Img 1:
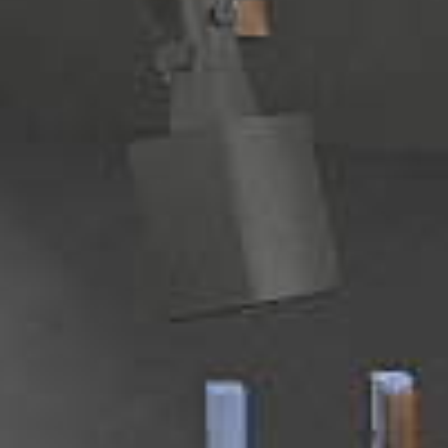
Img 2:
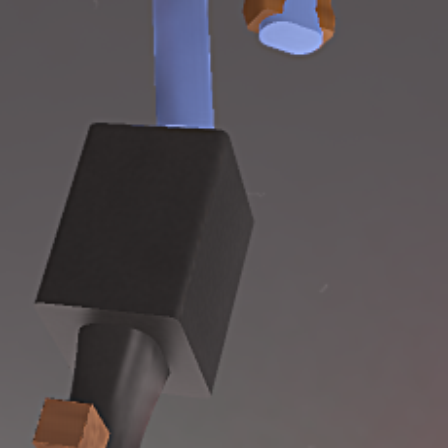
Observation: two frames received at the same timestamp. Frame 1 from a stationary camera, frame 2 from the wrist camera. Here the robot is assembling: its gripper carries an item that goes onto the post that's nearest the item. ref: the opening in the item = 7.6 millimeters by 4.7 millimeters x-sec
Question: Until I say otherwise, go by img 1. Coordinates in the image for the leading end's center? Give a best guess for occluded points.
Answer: (253,307)
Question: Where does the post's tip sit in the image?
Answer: (225,388)
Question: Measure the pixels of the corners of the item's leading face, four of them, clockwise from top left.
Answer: (158,325), (259,305), (345,289), (246,309)
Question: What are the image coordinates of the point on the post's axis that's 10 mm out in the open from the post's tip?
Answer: (223,306)
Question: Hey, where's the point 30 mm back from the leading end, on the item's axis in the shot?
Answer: (205,64)
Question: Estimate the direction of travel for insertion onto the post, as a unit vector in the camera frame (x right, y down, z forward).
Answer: [0.00, 0.98, 0.20]
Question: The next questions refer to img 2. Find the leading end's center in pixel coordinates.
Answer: (174,174)
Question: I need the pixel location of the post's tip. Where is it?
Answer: (185,137)
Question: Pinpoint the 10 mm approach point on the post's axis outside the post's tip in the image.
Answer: (188,212)
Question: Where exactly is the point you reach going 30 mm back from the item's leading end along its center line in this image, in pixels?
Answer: (105,421)
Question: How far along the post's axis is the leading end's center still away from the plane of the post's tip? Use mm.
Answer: 8.7 mm
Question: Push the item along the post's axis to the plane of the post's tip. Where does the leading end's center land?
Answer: (172,107)
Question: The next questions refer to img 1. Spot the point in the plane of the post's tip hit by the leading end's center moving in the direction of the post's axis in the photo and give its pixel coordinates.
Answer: (254,377)
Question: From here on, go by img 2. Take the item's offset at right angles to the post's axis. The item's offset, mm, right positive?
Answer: -1.4 mm
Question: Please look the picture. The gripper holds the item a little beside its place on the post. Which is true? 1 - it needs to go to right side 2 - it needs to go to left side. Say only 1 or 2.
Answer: 1
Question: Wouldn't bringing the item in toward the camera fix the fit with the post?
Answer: No
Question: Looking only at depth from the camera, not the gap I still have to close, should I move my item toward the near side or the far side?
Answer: Toward the far side.
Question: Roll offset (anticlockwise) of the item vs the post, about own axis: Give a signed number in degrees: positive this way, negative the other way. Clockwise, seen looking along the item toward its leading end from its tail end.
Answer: -46
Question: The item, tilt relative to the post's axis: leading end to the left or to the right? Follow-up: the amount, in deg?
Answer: Right, 15°
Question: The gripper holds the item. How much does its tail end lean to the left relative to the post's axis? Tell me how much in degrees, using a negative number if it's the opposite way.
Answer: 15
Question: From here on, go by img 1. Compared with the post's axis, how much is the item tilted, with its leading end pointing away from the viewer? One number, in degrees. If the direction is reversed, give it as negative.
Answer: -12
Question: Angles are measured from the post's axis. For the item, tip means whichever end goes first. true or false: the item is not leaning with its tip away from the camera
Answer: true
